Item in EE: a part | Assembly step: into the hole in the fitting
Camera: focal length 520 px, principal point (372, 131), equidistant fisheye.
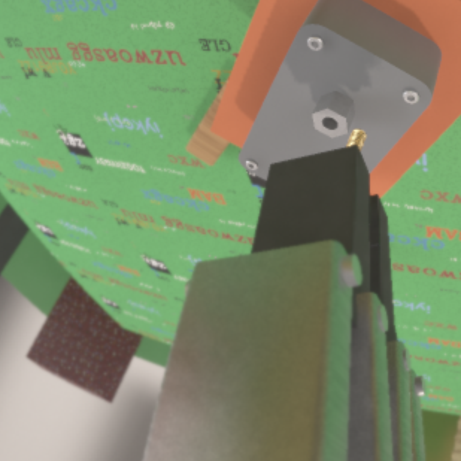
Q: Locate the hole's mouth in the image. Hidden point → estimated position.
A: (330, 123)

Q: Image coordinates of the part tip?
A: (359, 134)

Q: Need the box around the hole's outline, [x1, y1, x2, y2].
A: [321, 117, 338, 129]

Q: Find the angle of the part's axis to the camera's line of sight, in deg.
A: 45°

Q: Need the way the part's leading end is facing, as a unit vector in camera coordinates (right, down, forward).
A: [0.25, -0.65, 0.72]

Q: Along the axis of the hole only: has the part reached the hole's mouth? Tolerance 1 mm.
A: no

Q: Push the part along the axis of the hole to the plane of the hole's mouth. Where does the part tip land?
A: (363, 123)

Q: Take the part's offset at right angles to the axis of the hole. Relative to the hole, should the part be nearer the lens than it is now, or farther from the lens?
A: Farther

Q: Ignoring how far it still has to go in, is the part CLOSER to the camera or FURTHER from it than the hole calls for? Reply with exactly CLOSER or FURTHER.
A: CLOSER

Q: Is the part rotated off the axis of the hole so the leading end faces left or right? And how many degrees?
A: Unclear from this view: somewhere between 25° left and 5° right. I'd look again from closer, or from another side.

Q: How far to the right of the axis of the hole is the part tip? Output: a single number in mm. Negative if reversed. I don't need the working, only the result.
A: 8

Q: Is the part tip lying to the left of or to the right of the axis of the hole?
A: right

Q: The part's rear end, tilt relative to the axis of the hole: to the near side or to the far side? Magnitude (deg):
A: Unclear from this view: probably between 25° to the near side and 7° to the far side. I'd look again from closer, or from another side.
